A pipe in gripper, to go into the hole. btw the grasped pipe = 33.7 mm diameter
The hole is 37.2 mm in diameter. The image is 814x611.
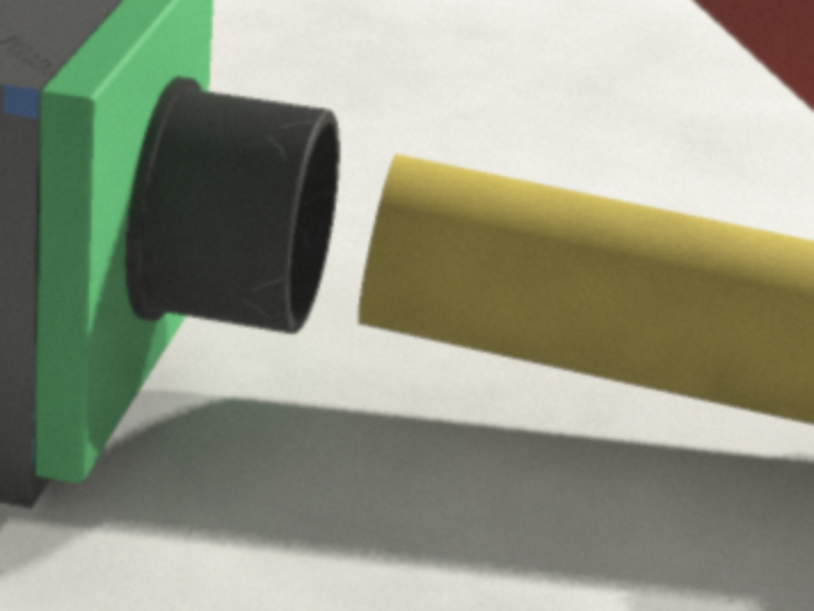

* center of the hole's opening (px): (314, 222)
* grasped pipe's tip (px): (377, 239)
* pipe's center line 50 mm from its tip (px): (637, 294)
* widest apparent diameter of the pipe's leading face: 175 px
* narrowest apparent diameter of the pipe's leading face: 14 px
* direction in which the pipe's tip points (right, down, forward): [-0.96, -0.21, 0.19]
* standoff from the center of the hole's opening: 8.3 mm
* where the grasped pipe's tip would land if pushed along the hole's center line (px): (335, 232)
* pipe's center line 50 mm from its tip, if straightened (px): (639, 281)
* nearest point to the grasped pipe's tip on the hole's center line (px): (358, 229)

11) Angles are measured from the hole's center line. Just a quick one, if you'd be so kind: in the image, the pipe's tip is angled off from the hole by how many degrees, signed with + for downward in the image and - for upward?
-3°

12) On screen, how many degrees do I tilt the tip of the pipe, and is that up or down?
3°, down

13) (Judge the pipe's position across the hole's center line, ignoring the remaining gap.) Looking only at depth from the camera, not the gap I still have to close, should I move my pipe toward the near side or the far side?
Toward the near side.

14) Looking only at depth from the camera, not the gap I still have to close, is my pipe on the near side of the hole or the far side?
It's on the far side.

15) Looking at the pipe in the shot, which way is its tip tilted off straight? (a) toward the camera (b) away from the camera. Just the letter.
a
